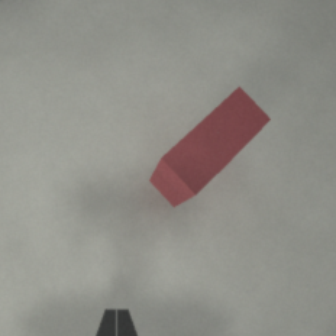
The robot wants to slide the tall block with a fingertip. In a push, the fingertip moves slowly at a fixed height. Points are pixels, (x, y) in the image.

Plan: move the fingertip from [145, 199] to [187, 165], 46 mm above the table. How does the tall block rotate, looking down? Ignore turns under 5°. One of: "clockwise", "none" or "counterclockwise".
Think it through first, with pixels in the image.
In the image, it goes mostly right.
The center of mass is at [204, 153]. Projected to the push's height, it's at [209, 148].
The push's line passes through the center of mass.
Pushing right, through the center of mass, slides it with almost no turn.
Answer: none
